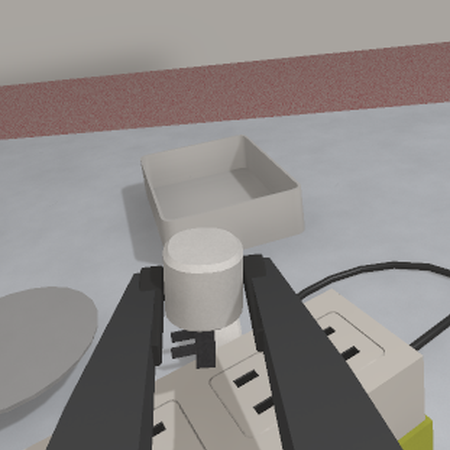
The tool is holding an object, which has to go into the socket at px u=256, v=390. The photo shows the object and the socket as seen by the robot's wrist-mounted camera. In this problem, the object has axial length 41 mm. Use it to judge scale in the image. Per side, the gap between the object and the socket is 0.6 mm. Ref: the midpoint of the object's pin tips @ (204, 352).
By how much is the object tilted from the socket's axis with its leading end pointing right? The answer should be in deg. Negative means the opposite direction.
-7

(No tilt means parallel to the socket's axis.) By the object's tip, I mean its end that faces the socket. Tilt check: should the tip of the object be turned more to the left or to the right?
right

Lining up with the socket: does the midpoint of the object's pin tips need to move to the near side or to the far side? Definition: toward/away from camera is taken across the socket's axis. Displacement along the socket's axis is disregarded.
Near side

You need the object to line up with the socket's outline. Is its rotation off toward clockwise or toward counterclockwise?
It's off toward clockwise.

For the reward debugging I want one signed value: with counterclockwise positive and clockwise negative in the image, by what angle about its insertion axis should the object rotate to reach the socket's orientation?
24°

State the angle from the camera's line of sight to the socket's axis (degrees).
45°

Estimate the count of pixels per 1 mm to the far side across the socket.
2.5

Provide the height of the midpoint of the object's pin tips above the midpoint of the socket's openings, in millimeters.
9.5 mm

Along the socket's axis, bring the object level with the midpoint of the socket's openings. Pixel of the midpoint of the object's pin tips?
(208, 375)

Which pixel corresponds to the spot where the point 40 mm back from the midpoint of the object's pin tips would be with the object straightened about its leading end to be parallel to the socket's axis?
(187, 248)

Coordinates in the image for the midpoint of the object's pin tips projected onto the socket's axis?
(252, 366)
